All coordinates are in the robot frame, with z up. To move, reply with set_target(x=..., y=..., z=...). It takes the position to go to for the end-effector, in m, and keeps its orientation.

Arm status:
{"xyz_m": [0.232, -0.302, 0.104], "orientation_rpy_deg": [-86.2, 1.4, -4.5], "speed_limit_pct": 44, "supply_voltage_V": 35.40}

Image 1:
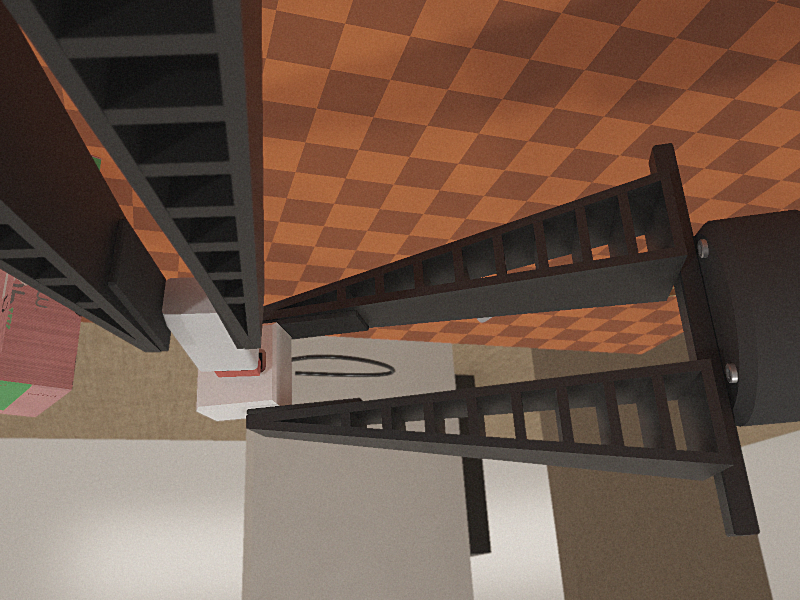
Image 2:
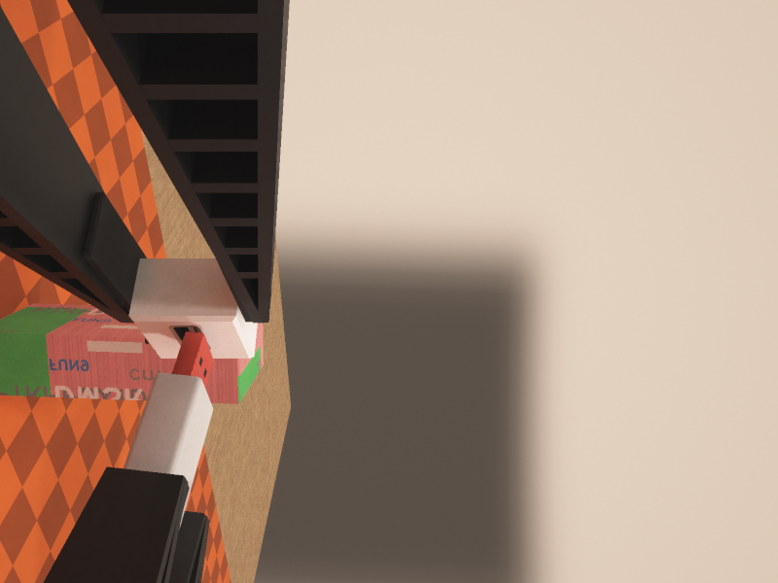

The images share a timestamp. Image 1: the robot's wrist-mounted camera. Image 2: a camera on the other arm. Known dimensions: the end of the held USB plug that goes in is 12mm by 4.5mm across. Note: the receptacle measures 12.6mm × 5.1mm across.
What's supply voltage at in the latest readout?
35.40 V
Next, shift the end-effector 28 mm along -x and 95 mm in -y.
set_target(x=0.204, y=-0.397, z=0.104)
